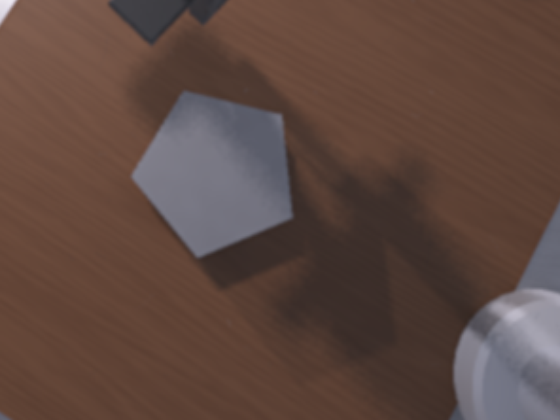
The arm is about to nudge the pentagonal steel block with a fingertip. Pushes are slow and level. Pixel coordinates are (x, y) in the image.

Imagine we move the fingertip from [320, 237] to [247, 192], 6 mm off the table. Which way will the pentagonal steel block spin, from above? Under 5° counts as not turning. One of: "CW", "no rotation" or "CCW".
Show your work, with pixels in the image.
In the image, it goes mostly left.
The center of mass is at [213, 168].
The push's line passes through the center of mass.
Pushing left, through the center of mass, slides it with almost no turn.
Answer: no rotation
